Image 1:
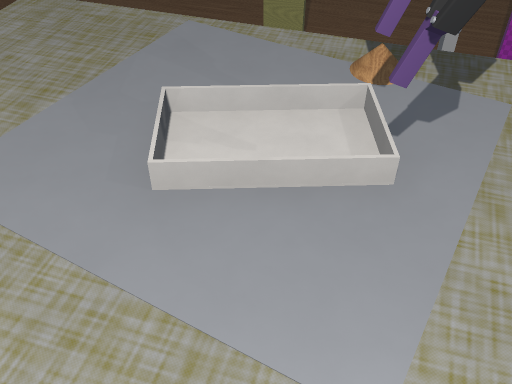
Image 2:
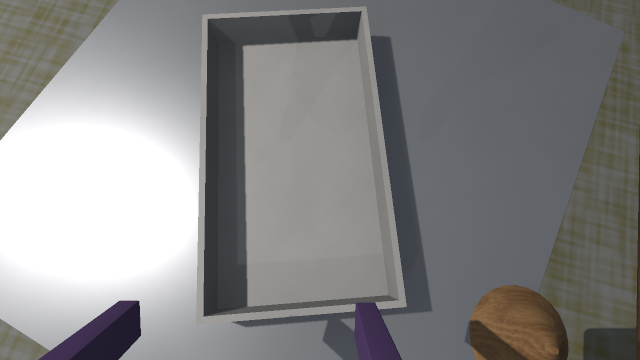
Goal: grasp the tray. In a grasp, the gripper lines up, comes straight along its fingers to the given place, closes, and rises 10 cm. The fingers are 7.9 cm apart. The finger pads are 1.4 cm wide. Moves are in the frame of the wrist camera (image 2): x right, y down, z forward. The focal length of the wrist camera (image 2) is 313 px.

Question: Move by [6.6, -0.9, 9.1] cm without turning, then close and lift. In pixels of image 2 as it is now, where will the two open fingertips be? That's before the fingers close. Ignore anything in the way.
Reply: [319, 243] and [439, 245]

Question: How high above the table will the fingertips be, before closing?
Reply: 1.7 cm

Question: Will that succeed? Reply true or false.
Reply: true

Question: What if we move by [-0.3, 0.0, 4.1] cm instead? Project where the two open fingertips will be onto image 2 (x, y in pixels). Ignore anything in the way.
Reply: [181, 281] and [339, 283]

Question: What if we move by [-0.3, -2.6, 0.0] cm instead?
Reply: [131, 248] and [346, 250]
